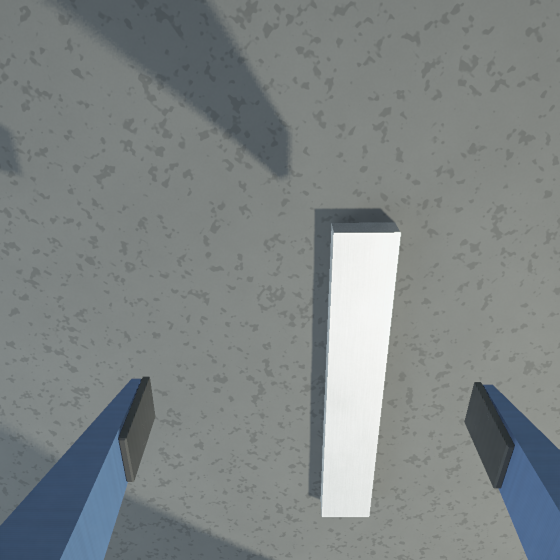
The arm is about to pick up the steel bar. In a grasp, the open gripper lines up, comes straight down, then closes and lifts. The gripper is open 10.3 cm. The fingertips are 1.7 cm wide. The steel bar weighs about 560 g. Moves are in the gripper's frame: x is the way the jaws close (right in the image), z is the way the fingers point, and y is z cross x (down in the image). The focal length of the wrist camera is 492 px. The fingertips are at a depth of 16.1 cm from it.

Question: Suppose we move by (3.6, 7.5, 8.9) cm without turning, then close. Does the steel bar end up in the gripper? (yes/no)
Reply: yes

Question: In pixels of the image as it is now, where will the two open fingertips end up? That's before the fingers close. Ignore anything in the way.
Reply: (269, 393) and (454, 396)

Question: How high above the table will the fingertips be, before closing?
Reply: 0.5 cm

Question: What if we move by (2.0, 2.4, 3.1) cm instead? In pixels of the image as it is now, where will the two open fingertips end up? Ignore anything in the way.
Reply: (225, 391) and (480, 396)

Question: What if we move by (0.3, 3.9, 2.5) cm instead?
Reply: (184, 427) and (436, 432)
